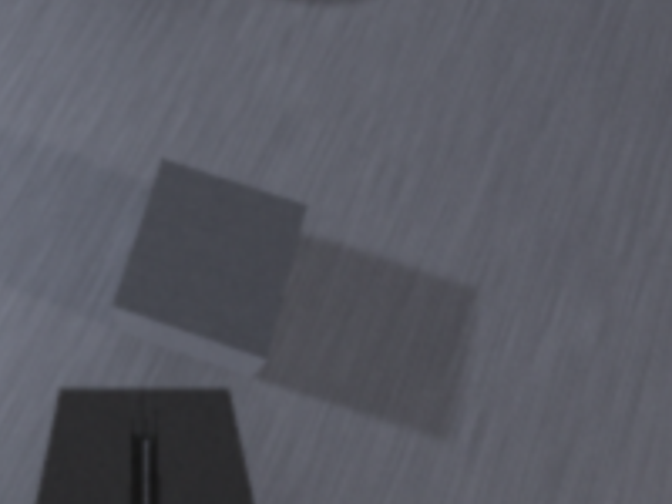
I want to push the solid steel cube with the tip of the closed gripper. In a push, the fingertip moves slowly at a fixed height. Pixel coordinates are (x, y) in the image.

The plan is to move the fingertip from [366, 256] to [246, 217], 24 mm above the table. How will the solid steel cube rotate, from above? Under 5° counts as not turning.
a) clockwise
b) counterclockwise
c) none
b
